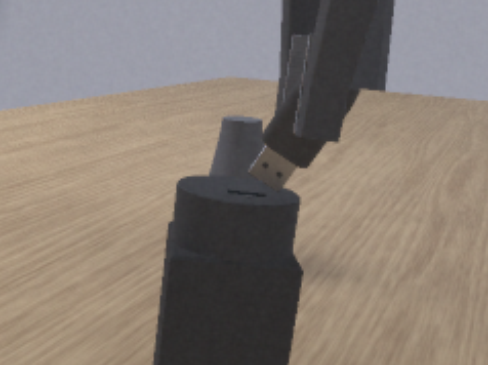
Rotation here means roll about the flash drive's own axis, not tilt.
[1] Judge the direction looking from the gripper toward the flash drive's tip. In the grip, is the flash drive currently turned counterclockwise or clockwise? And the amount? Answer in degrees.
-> clockwise, 14°
